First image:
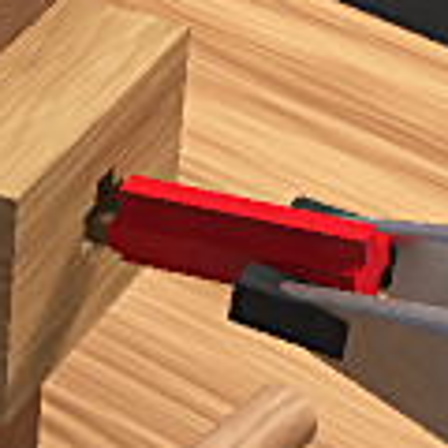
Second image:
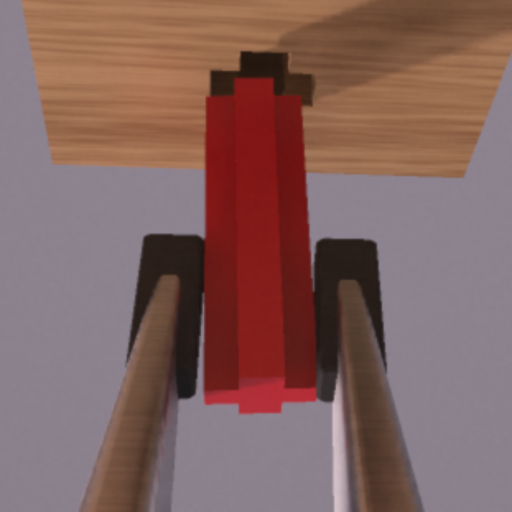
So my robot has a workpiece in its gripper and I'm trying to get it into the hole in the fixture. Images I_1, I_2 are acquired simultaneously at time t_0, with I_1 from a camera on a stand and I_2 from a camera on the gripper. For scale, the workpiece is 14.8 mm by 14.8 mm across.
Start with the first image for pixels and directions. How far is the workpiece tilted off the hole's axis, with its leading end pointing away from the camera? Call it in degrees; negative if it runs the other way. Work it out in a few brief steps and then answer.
If it were straight, the workpiece would be seen about 71° from end-on
It's seen about 67° from end-on
Its rear end leans 71 - 67 = 4° closer to the camera, so its leading end points farther from the camera
=> 4

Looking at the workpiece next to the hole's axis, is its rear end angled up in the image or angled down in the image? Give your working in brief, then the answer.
Leading end at [126, 217]
30 mm back along its center line: [283, 251]
If it were straight, that would be at [284, 263]
The difference has a component of 11.3 px up in the image
At about 5.75 px/mm, that's 11.3 / 5.75 = 2.0 mm
Its rear end leans asin(2.0 / 30) = 4° that way, so its leading end points down in the image
=> Up

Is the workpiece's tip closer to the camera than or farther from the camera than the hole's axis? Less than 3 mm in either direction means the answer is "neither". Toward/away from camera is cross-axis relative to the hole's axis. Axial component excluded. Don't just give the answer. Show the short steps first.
The first image: leading end at [126, 217], hole at [103, 214]
The second image: leading end at [253, 106], hole at [262, 88]
Let g be the gap along the axis, d the offset away from the first image's camera, and s the offset downward in the first image
s ≈ -0.6 mm
In the first image it looks 4.2 mm out along the axis: 0.95 g + 0.32 d = 4.2
In the second image it looks -1.5 mm across the axis (right is positive): -0.81 d + 0.59 s = -1.5
Solving: g = 3.9 mm, d = 1.4 mm
=> neither
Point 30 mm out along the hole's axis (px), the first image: [260, 260]
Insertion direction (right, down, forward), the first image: [-0.87, -0.23, 0.44]
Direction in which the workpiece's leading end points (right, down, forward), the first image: [-0.85, -0.15, 0.51]
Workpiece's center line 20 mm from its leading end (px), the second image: [256, 218]
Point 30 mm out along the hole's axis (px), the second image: [262, 248]
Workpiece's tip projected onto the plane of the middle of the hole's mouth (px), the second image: [253, 87]
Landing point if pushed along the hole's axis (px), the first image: [106, 211]

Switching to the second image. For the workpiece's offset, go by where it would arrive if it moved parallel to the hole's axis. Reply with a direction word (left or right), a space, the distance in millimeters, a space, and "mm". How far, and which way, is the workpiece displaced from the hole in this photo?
left 1.5 mm

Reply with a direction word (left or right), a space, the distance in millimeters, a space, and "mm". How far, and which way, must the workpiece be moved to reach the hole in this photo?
right 1.5 mm
